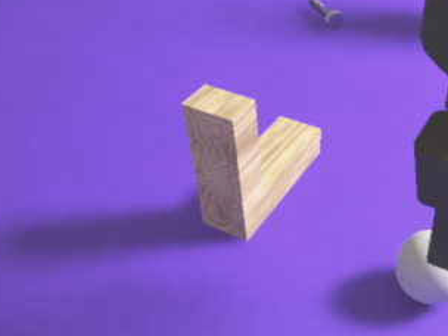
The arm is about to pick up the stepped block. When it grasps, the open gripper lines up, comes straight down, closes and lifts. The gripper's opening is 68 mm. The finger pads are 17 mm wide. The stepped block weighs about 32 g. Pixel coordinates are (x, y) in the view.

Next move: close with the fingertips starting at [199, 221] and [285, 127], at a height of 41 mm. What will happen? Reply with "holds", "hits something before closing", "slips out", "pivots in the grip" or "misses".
holds
